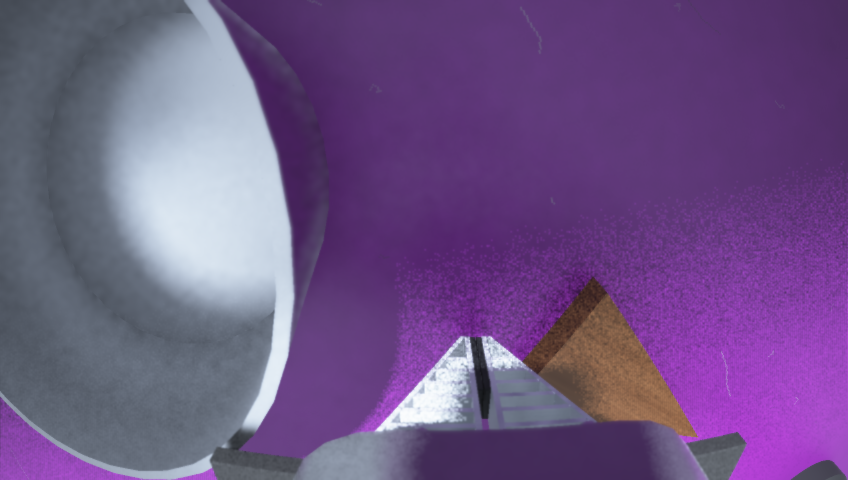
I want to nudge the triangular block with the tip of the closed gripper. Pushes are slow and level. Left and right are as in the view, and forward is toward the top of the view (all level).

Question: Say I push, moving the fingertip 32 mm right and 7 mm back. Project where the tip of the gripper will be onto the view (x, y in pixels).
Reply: (561, 365)

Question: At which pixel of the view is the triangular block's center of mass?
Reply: (608, 377)

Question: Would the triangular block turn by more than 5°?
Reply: No
